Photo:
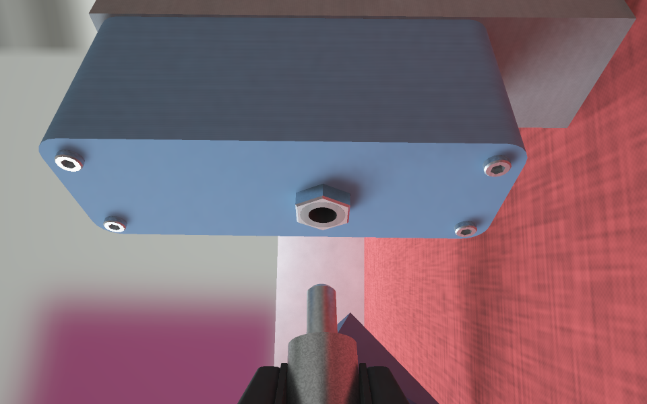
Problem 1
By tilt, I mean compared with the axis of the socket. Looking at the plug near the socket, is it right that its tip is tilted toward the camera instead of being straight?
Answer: No

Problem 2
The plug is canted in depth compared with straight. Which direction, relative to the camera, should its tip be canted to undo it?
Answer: Toward the camera

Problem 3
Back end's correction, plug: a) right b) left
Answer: b

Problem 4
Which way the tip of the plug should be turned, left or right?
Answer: It should be turned to the right.

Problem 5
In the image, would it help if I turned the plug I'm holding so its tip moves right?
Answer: Yes
